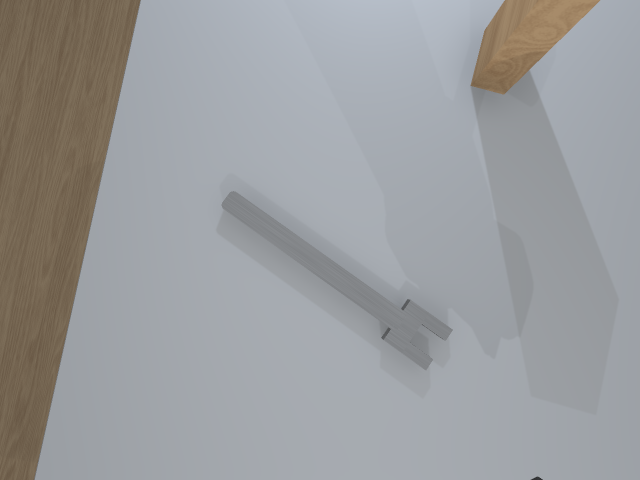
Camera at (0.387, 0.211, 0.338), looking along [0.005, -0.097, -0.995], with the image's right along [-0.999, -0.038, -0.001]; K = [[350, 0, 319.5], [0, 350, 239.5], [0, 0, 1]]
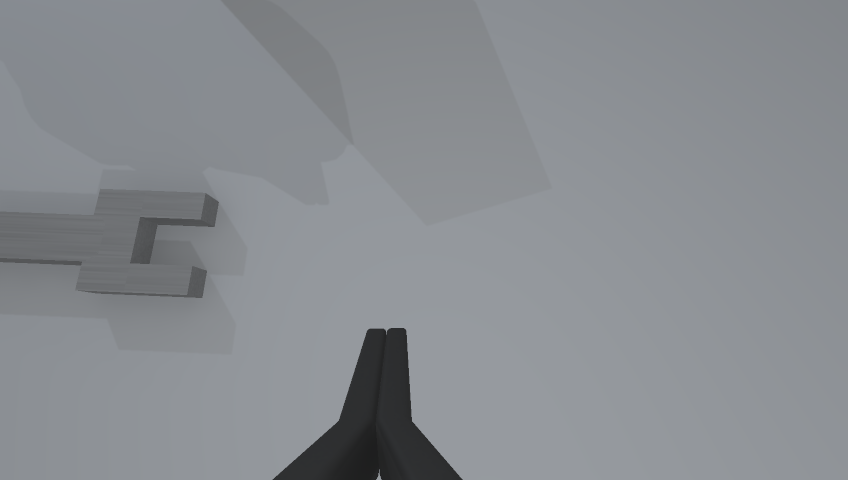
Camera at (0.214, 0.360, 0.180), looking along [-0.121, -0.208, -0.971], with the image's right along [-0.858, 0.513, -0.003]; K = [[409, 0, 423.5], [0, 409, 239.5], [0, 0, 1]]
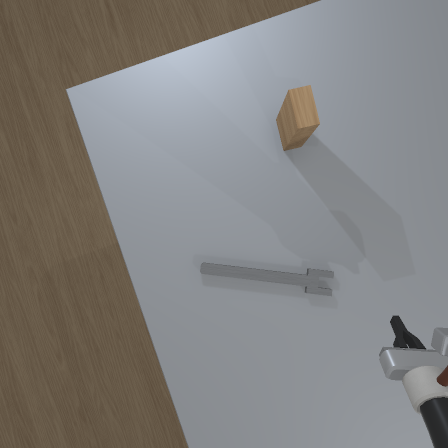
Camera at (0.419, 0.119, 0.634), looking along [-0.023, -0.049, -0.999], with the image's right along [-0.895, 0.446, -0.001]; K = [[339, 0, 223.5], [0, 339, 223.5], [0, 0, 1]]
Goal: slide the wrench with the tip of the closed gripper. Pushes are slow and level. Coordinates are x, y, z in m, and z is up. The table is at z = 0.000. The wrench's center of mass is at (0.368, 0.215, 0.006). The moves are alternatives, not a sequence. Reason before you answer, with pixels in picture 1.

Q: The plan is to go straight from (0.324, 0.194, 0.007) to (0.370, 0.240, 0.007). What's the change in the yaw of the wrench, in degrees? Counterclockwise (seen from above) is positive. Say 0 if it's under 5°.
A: Center of mass: (340, 279)
Path: (387, 259) to (336, 306)
Looking along the push, its line passes 0.016 m left of the center of mass.
Pushing on the left turns it clockwise.
Answer: -20

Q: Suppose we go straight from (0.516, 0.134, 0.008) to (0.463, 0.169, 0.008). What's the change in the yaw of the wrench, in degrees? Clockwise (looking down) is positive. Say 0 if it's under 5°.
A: Center of mass: (340, 279)
Path: (189, 189) to (241, 226)
Looking along the push, its line passes 0.013 m right of the center of mass.
The fingertip meets that side 63° from head-on, so it slides along it, and the force ends up near the center of mass.
Answer: 0
